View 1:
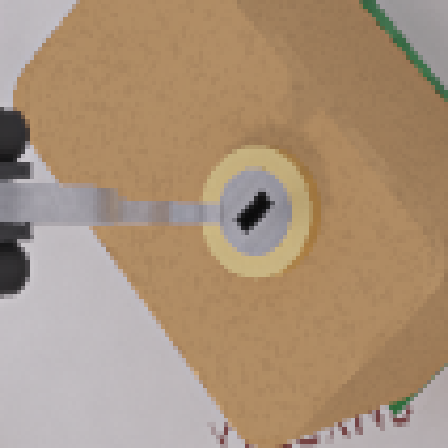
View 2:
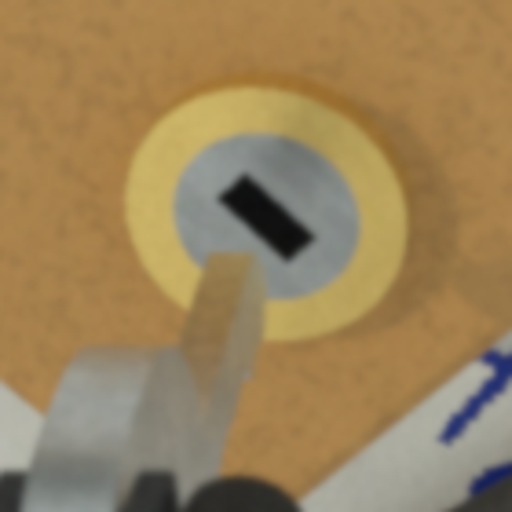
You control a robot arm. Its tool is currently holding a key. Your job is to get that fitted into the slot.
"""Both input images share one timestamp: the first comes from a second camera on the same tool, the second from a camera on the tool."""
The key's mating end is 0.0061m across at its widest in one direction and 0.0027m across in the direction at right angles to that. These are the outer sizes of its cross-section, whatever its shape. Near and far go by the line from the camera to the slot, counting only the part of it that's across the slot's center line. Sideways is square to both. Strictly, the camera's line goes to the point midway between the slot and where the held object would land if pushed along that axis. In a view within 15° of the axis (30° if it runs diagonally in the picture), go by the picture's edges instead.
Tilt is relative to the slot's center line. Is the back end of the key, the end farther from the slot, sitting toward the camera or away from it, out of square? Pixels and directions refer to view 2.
Toward the camera

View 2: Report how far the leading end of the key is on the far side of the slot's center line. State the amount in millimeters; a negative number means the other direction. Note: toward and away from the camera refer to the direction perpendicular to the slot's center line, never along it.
0.0

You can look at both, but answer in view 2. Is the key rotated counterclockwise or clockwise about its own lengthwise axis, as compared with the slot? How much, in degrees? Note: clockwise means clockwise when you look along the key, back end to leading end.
clockwise, 42°

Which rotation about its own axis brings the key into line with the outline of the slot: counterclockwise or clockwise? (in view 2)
counterclockwise

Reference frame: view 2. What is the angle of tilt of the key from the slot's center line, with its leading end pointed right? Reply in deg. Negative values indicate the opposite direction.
-2

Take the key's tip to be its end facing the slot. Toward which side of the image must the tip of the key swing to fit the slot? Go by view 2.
Right
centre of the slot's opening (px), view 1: [254, 212]
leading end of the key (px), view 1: [218, 214]
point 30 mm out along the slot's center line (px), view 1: [105, 221]
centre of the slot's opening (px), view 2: [266, 218]
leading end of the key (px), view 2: [243, 276]
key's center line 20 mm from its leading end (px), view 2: [195, 433]
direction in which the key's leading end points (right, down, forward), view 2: [-0.08, -0.48, 0.87]
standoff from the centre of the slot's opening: 8.3 mm
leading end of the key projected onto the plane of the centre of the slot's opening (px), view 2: [266, 218]
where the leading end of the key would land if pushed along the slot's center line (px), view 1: [254, 212]
